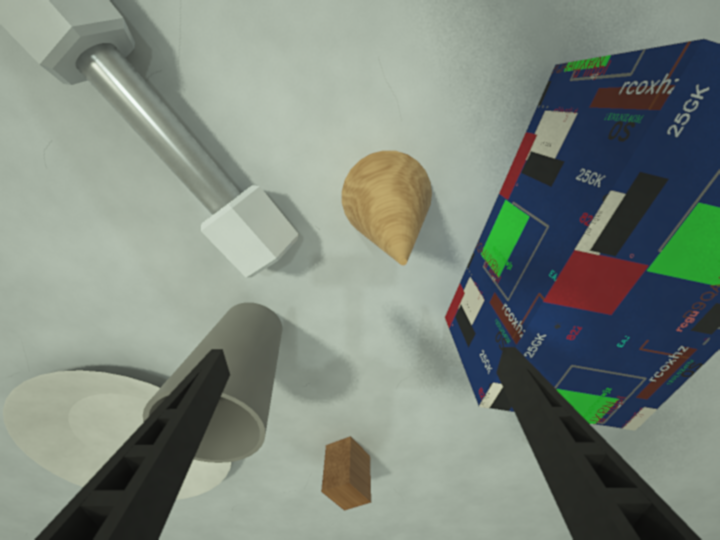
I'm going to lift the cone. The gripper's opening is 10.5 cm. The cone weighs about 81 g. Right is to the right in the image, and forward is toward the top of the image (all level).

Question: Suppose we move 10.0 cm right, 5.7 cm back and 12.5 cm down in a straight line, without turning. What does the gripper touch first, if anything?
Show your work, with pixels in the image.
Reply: Path of the gripper's tip: (362, 361) to (482, 299)
Height above the table: 14.4 cm to 1.9 cm
After 6.7 cm, a finger hits the box at (526, 327).
Answer: The box
